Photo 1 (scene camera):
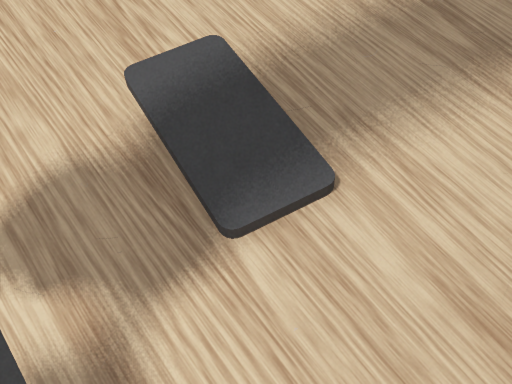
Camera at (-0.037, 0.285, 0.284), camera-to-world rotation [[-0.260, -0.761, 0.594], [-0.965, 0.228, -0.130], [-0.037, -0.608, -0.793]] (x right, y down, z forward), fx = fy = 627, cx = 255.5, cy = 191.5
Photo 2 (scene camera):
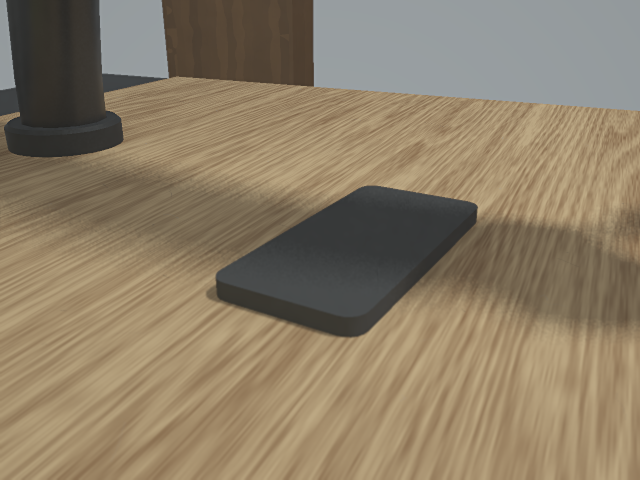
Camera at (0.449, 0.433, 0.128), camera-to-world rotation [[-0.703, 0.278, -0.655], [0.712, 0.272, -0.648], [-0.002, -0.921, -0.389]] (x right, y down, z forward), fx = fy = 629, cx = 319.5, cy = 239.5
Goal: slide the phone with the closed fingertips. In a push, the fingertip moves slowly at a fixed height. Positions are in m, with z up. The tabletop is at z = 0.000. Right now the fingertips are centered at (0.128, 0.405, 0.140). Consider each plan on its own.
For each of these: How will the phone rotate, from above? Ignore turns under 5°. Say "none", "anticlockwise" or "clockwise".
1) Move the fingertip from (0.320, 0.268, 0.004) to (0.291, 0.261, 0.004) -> none
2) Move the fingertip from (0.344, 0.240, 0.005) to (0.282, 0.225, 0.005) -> clockwise
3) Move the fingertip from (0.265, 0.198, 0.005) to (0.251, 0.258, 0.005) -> anticlockwise
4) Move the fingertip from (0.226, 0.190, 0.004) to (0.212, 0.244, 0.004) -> clockwise
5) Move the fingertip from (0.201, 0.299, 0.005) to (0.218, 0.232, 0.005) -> anticlockwise
